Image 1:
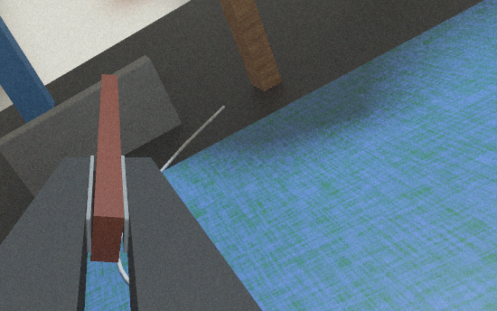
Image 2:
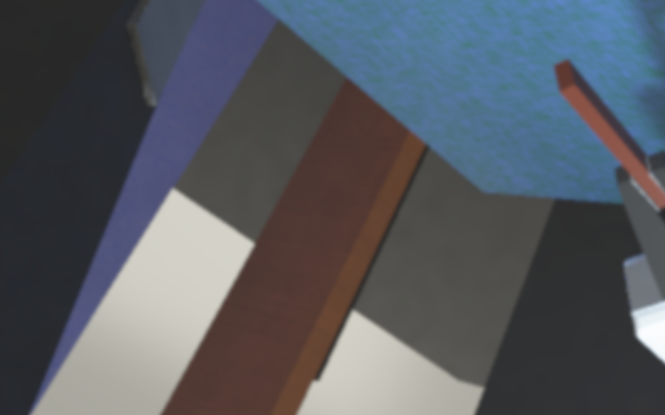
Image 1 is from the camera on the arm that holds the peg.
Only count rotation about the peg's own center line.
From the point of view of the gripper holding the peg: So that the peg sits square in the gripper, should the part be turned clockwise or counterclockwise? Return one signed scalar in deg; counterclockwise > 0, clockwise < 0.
4.4
